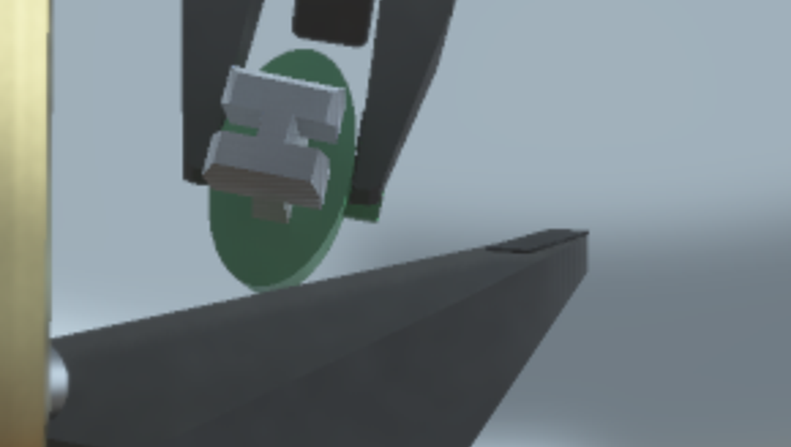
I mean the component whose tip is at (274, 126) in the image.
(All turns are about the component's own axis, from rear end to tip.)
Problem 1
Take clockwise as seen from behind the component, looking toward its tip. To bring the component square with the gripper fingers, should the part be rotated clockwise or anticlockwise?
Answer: Clockwise

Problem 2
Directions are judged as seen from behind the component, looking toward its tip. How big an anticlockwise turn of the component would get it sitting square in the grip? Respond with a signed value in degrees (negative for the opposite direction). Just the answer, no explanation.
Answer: -4
